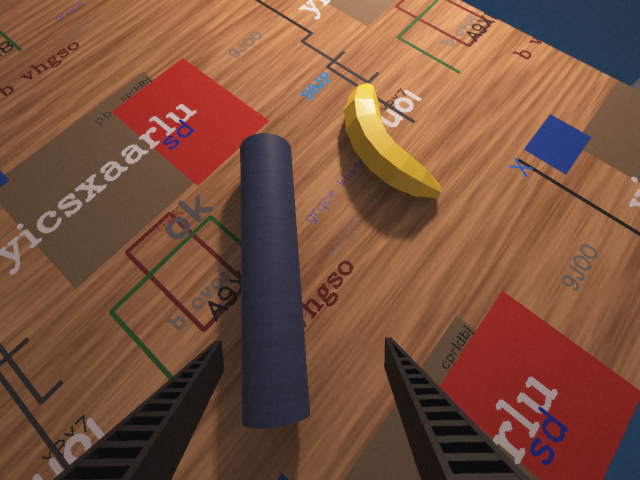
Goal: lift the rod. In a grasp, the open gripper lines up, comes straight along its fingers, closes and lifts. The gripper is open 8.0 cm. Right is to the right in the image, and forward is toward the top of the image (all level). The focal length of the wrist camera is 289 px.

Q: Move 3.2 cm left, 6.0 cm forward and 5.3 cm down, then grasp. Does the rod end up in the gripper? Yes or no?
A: Yes

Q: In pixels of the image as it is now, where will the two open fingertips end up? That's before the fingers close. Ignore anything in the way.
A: [212, 263] and [320, 261]
